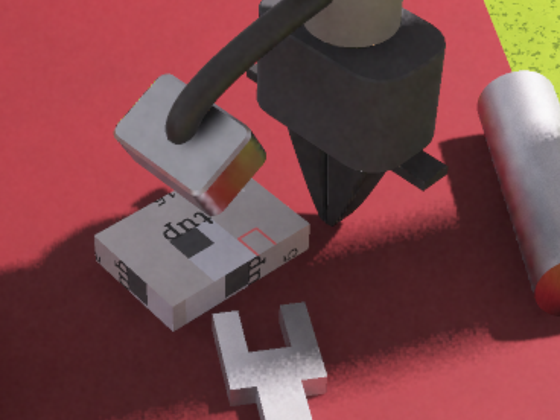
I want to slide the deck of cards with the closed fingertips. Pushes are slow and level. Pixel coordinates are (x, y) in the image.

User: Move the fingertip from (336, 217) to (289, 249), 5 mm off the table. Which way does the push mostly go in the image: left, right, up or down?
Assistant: left

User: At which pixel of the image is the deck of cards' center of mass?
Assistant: (202, 242)

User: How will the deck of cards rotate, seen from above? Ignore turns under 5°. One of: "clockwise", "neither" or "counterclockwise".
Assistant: clockwise
